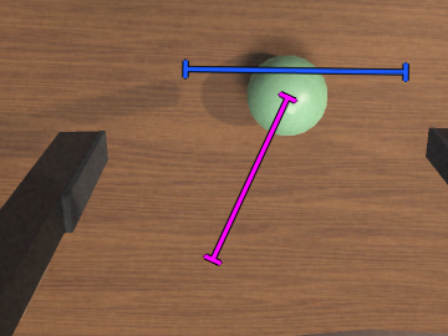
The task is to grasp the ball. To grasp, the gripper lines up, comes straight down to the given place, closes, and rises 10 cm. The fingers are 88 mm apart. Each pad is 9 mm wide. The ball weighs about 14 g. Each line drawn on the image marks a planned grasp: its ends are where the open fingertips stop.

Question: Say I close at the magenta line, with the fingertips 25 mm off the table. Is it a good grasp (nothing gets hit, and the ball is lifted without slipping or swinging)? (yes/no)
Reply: no
